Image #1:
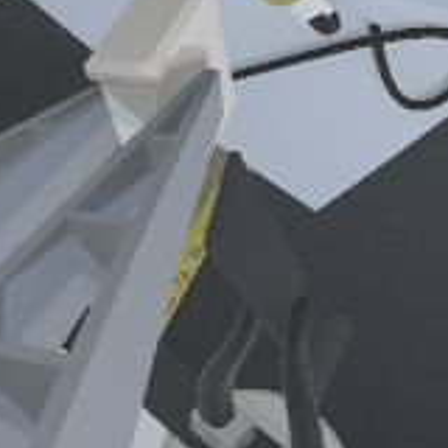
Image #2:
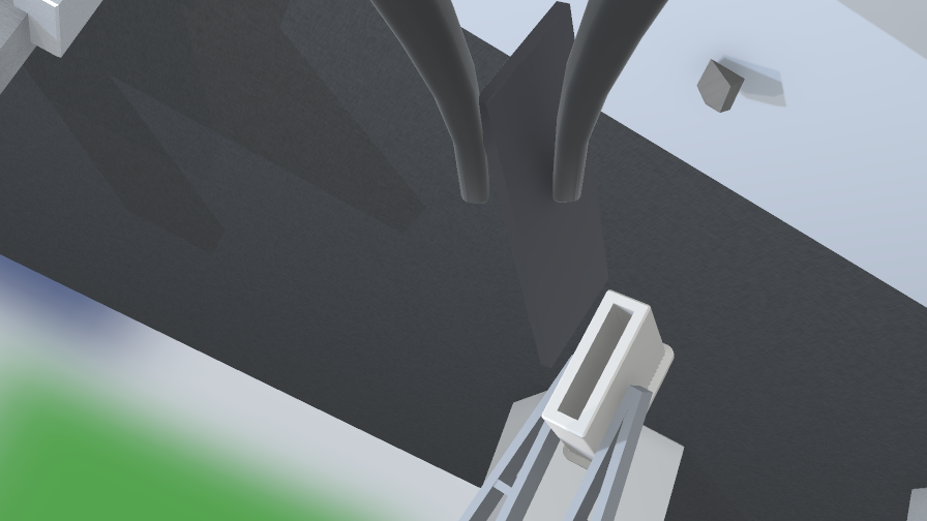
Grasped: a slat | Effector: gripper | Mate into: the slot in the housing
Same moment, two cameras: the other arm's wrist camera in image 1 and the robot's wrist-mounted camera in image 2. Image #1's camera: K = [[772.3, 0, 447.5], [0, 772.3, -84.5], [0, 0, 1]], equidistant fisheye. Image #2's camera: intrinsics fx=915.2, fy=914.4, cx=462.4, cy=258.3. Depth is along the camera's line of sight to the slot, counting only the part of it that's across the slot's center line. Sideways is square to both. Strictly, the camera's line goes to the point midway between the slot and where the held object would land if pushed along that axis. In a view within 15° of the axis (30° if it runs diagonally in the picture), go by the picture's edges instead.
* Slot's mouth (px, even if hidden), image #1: (191, 146)
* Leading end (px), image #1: (220, 196)
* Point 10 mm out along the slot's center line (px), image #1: (203, 187)
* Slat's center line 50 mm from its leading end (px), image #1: (286, 300)
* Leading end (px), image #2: (575, 320)
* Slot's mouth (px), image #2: (596, 360)
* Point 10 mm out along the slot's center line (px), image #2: (585, 341)
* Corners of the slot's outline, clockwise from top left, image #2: (613, 303), (634, 311), (577, 420), (557, 410)
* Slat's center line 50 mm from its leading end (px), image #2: (532, 99)
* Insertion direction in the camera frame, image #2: [0.30, 0.43, 0.85]
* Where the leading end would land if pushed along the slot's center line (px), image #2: (590, 348)
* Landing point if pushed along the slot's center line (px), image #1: (204, 141)
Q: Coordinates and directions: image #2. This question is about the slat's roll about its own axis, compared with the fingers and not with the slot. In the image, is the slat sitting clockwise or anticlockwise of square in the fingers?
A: clockwise
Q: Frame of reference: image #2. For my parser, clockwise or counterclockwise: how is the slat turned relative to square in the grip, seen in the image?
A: clockwise
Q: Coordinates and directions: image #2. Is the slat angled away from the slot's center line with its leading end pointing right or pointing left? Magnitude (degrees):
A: Left, 10.0°
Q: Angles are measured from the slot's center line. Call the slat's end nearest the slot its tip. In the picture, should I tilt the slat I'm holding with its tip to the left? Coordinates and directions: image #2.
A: No
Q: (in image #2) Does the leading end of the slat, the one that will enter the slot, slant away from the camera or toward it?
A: toward
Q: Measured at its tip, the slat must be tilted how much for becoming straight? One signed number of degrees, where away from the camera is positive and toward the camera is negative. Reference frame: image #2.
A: +10.2°
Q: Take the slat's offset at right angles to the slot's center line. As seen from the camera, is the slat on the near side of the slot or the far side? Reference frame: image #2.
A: far
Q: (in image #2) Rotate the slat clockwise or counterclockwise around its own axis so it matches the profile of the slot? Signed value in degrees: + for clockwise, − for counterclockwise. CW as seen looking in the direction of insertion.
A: 1.2
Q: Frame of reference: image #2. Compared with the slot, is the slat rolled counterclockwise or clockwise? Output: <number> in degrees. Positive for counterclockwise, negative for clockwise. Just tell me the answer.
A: 1.2
